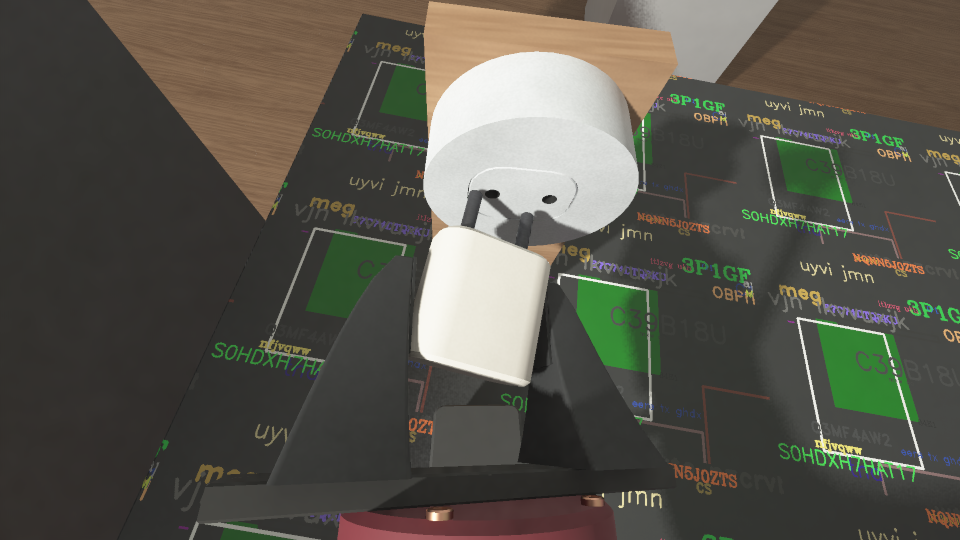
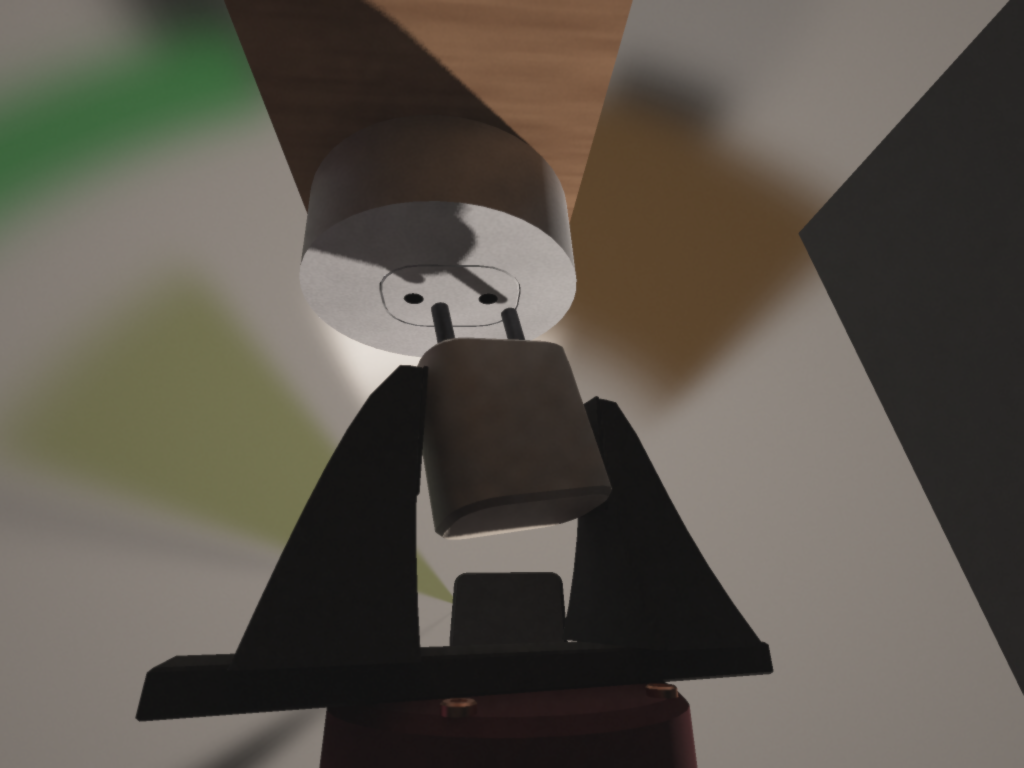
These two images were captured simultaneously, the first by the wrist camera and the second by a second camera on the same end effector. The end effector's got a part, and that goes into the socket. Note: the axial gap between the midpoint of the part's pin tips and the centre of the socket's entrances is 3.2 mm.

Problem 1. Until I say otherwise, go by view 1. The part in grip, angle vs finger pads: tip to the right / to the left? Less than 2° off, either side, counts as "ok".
right
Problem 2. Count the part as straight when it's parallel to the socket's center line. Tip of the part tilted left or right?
Right
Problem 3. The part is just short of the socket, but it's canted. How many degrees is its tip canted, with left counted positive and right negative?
-10°
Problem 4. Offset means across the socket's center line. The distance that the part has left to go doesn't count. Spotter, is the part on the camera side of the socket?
Yes
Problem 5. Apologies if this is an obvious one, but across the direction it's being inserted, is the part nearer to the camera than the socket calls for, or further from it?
nearer
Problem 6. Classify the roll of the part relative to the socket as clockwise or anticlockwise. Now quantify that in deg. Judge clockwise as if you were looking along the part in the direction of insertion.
18° clockwise
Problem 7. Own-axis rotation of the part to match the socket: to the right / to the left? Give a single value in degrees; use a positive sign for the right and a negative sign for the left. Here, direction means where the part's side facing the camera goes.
-18
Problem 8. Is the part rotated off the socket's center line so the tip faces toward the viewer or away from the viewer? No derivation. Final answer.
toward
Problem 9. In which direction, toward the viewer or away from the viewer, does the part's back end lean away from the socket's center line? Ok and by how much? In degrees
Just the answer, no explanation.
4° away
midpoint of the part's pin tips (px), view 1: (502, 203)
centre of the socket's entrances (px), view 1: (521, 196)
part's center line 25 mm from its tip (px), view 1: (486, 274)
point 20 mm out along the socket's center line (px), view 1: (520, 250)
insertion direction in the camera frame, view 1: [0.05, -0.91, 0.41]
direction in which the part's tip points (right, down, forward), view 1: [0.22, -0.92, 0.32]
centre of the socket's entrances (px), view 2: (451, 298)
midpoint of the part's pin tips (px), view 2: (475, 309)
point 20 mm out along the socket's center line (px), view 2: (451, 369)
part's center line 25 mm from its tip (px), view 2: (496, 393)
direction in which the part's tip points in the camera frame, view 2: [-0.23, -0.86, 0.46]
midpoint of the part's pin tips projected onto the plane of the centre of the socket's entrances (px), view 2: (474, 298)
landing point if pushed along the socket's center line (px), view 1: (502, 195)
